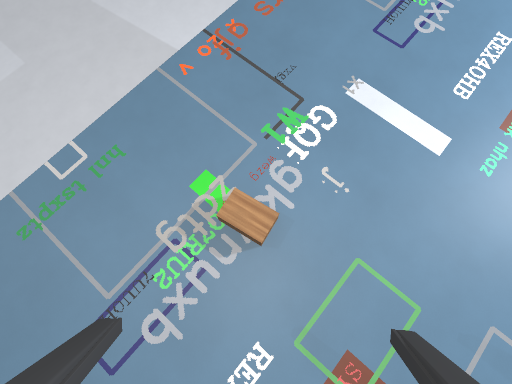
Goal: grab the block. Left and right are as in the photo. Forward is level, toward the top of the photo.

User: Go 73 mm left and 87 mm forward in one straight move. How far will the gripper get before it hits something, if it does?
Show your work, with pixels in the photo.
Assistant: Path of the gripper's tip: (255, 329) to (105, 133)
Height above the table: 112 mm to 112 mm
Nothing is in the way.
Answer: All the way
